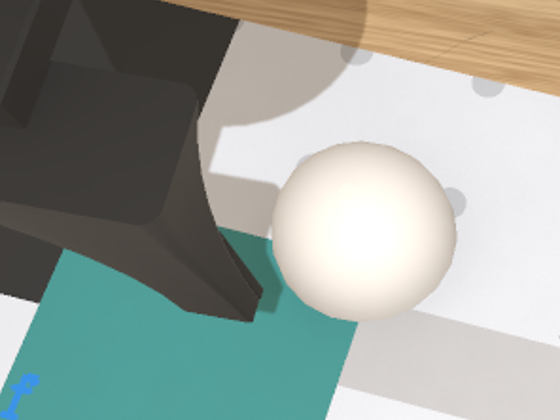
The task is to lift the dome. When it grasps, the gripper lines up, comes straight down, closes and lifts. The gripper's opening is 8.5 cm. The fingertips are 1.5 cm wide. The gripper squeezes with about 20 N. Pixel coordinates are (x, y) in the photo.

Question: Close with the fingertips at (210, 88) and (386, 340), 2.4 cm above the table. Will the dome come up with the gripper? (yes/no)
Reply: no
